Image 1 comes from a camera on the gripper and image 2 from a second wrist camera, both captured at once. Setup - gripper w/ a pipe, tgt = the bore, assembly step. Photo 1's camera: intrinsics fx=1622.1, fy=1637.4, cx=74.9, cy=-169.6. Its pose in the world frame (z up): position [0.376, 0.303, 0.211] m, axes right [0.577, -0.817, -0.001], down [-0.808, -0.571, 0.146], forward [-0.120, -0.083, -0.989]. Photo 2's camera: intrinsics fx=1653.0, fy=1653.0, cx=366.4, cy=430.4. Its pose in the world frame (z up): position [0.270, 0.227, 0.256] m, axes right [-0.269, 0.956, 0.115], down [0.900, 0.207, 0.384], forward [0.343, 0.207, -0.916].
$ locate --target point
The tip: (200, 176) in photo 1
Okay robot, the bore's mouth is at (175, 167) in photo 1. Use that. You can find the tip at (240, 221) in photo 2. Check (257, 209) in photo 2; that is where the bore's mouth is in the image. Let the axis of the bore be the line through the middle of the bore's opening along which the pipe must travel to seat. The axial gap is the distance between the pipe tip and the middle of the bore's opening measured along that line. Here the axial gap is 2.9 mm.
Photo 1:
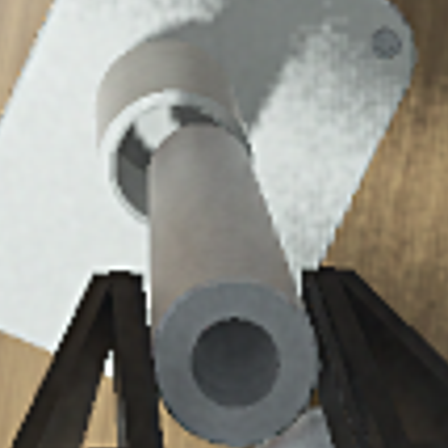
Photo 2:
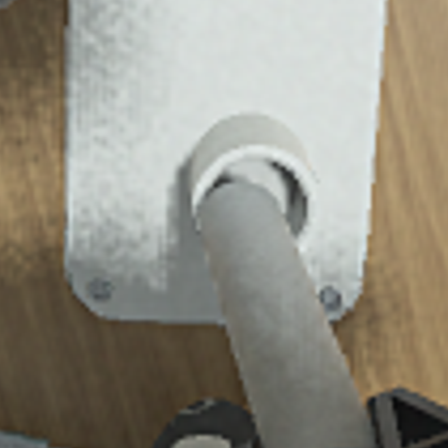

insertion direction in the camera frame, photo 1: [0.00, -0.15, 0.99]
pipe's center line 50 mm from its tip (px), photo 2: (302, 394)
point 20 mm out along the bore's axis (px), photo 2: (265, 249)
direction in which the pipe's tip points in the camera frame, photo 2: [-0.21, -0.51, 0.84]
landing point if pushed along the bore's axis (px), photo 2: (239, 216)
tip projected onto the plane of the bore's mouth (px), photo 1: (198, 168)

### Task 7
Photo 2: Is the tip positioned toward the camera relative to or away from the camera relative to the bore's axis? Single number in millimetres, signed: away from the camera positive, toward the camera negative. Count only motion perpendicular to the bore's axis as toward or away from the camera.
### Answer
0

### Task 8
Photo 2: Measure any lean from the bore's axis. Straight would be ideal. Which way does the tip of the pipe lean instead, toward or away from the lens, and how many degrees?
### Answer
Toward the lens, 9°

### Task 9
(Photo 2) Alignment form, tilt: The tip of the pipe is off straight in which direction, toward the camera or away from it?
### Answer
The tip is off straight by 9° toward the camera.

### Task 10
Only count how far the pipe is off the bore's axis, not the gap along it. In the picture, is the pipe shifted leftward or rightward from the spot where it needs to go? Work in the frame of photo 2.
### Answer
It's shifted leftward.

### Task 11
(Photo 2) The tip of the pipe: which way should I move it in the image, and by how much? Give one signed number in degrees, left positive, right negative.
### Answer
-4°

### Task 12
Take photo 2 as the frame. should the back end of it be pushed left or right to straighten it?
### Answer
left

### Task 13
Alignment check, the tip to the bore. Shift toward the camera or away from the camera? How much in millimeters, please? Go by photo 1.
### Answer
toward, 1 mm

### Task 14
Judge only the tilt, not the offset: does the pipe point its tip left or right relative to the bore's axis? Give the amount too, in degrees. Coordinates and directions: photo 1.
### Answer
0°

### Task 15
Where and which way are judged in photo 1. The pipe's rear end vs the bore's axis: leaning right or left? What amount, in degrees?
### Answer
0°
